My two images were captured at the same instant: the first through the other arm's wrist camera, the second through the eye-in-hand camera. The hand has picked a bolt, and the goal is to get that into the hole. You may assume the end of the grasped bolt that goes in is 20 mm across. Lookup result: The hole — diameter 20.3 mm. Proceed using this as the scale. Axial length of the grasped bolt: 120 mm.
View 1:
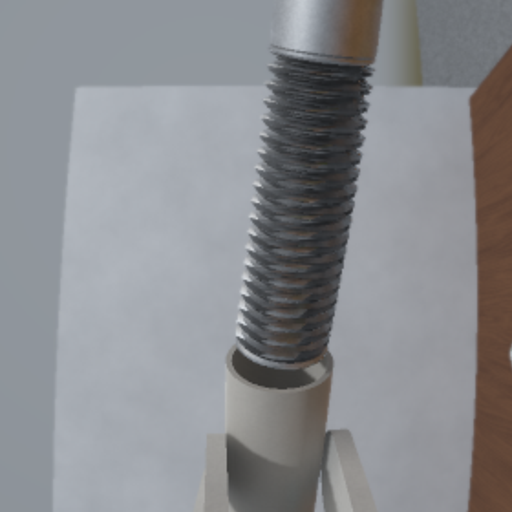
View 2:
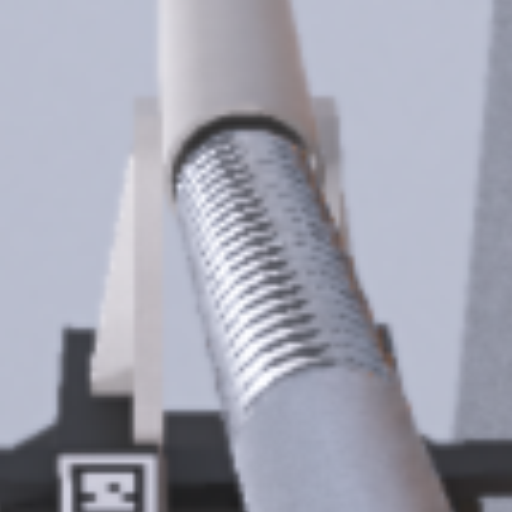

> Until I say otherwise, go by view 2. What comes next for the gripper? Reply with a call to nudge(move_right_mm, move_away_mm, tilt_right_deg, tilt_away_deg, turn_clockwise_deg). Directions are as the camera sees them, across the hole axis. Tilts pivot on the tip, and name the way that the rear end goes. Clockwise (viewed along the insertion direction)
nudge(0.0, 0.0, -5, 1, 0)
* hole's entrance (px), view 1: (279, 360)
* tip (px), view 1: (280, 345)
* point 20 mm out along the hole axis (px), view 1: (284, 277)
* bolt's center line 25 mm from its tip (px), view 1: (298, 236)
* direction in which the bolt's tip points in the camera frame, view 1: [-0.09, 0.96, 0.26]
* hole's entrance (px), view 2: (243, 178)
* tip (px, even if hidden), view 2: (245, 191)
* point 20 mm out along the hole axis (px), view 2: (251, 250)
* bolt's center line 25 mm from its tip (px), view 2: (273, 281)
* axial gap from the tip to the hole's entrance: 4 mm
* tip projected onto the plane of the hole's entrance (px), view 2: (243, 178)
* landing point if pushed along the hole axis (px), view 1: (279, 360)

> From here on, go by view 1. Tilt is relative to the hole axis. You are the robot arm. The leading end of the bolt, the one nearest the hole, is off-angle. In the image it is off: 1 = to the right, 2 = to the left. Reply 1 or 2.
2

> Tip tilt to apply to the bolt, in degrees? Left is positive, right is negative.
-5°
